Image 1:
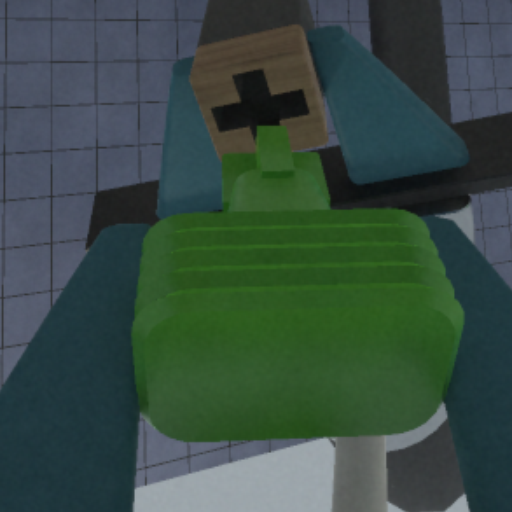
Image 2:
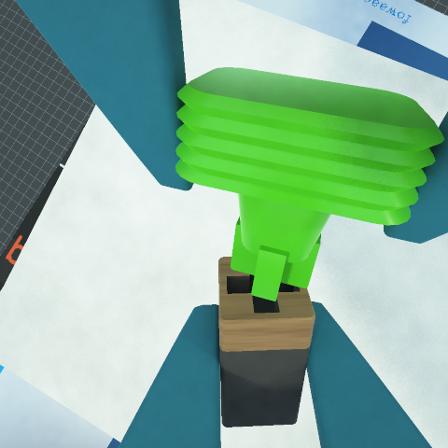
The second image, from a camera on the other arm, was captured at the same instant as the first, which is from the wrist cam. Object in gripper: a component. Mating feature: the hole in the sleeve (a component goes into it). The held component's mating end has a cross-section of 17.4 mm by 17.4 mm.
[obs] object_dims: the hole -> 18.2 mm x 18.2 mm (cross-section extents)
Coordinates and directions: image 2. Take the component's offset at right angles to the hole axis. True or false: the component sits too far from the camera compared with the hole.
False
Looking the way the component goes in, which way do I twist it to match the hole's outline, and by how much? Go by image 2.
Counterclockwise, 16.9°
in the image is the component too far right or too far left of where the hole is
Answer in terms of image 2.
too far right
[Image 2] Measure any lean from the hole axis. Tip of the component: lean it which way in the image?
Right
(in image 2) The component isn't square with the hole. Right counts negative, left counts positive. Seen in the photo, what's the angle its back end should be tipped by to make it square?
5.8°
